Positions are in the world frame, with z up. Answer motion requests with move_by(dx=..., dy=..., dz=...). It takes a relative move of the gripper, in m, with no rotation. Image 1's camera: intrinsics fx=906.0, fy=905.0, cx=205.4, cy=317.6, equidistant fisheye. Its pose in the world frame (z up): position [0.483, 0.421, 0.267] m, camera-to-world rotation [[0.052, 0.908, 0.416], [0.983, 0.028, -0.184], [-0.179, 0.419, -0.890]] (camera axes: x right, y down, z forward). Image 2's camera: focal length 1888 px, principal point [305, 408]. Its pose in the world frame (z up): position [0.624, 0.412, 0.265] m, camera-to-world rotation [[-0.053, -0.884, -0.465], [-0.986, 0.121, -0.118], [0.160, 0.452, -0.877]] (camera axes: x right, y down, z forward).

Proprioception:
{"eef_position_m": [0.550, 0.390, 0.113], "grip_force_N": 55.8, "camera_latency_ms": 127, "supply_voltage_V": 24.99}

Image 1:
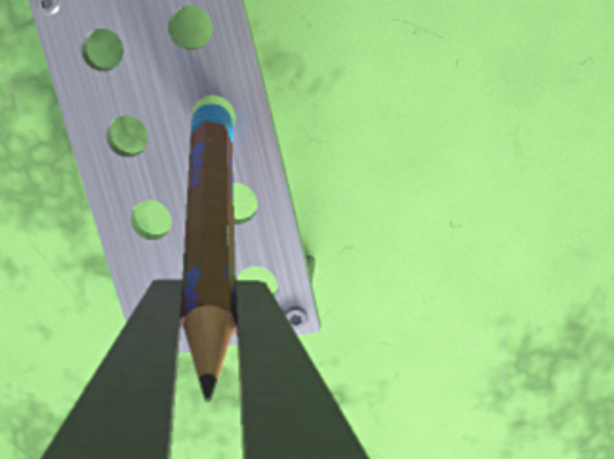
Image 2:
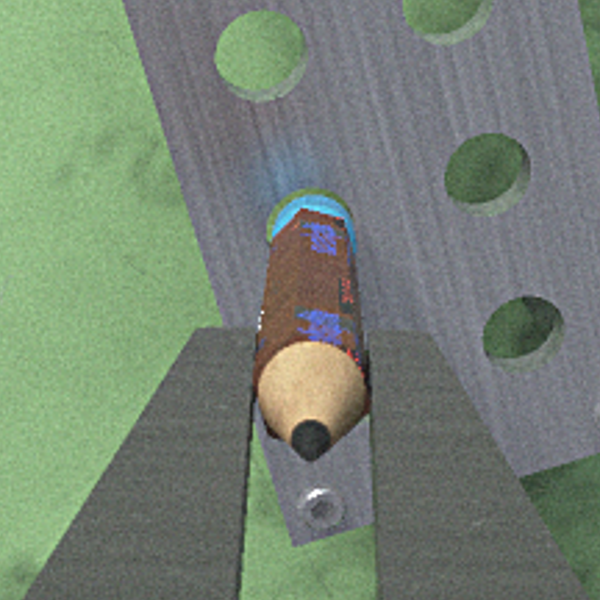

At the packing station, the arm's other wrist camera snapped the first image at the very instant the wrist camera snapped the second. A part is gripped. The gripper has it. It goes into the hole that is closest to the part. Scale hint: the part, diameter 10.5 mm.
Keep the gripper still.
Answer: move_by(dx=0.000, dy=0.000, dz=0.000)
